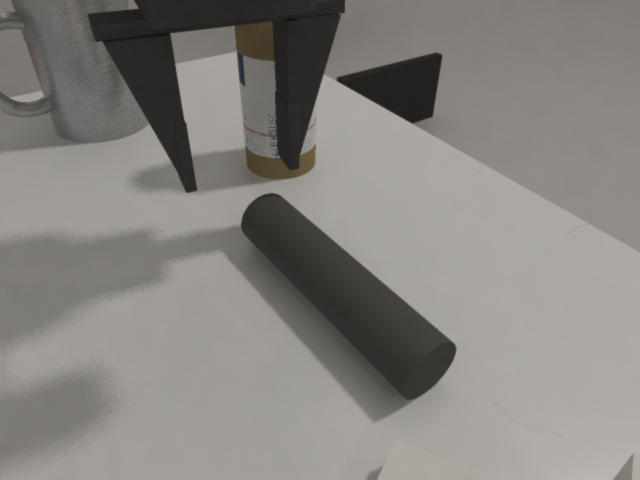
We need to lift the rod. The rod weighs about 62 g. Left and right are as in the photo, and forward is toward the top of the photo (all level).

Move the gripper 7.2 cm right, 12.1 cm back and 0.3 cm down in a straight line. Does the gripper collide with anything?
No.
